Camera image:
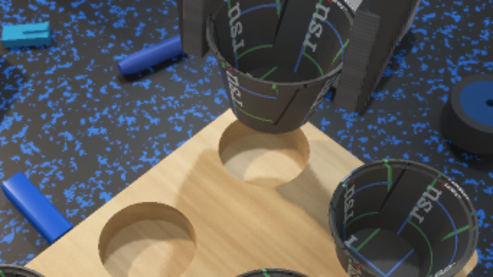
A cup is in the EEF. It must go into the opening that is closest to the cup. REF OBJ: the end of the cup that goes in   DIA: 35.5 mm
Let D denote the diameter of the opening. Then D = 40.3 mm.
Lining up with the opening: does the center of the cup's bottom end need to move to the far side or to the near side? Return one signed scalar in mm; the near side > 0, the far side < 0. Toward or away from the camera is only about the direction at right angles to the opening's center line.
4.5
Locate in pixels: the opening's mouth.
[263, 148]
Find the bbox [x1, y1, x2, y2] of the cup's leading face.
[229, 66, 316, 133]
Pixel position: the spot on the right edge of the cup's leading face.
[316, 104]
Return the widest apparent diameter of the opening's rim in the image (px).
91
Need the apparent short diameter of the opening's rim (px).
73
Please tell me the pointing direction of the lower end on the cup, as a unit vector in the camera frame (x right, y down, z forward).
[0.02, 0.46, 0.89]
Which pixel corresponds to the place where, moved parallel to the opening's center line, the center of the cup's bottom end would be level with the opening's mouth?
[267, 140]
